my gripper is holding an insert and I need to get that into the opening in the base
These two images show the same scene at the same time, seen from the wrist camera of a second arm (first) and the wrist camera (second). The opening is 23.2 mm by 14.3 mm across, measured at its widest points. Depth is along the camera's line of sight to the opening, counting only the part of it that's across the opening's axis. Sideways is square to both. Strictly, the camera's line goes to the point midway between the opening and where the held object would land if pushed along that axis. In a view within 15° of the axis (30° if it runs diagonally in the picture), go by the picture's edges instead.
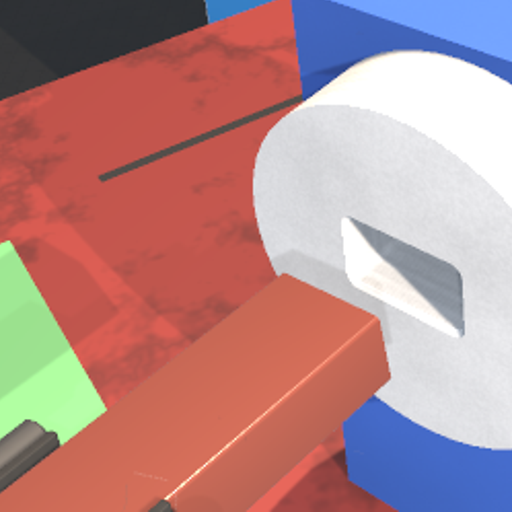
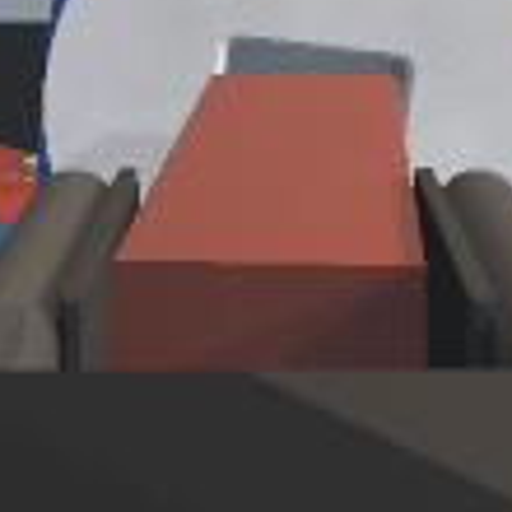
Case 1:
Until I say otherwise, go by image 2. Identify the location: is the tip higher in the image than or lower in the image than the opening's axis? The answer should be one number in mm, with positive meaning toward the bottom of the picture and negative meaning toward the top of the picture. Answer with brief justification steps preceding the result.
Tip at (302, 128), opening at (310, 106)
Gap along the axis ≈ 15.8 mm
Pushed straight in, it lands at (300, 98)
Its miss has a component of 8.2 px toward the top of the picture
Scale that way ≈ 7.63 px/mm
Offset = 8.2 / 7.63 = 1.1 mm
=> -1.1
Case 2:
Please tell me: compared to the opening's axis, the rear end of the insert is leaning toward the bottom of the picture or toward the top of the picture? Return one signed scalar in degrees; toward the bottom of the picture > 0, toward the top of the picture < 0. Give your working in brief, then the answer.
Tip at (302, 128)
50 mm back along its center line: (278, 277)
If it were straight, that would be at (312, 282)
The difference has a component of 5.3 px toward the top of the picture
At about 12.09 px/mm, that's 5.3 / 12.09 = 0.4 mm
Its rear end leans asin(0.4 / 50) = 0° that way
=> 0
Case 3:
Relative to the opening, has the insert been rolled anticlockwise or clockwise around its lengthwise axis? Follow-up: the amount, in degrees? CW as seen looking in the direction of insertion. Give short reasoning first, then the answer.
Across its tip, its midline runs from (210, 127) to (396, 129)
Matched to the opening, that would run from (210, 116) to (395, 140)
So it's rolled about 7° anticlockwise
=> 7° anticlockwise
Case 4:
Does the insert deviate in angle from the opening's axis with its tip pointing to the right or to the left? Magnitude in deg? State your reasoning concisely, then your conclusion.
Tip at (302, 128)
50 mm back along its center line: (278, 277)
If it were straight, that would be at (312, 282)
The difference has a component of 34.0 px to the left
At about 12.59 px/mm, that's 34.0 / 12.59 = 2.7 mm
Its rear end leans asin(2.7 / 50) = 3° that way, so its tip points to the right
=> 3° right
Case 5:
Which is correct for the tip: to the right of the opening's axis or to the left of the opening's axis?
left
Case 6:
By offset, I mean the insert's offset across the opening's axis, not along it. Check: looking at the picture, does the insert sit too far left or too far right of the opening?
Too far left
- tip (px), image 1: (335, 324)
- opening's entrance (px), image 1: (401, 276)
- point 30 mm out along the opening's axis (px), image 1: (285, 387)
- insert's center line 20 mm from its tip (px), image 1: (247, 399)
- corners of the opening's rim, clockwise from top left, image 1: (345, 218), (456, 271), (460, 335), (351, 281)
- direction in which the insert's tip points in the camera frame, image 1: [0.69, -0.43, 0.59]
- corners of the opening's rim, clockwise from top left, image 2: (227, 41), (407, 62), (393, 170), (214, 149)
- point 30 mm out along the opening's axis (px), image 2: (316, 171)
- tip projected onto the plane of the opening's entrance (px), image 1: (394, 269)
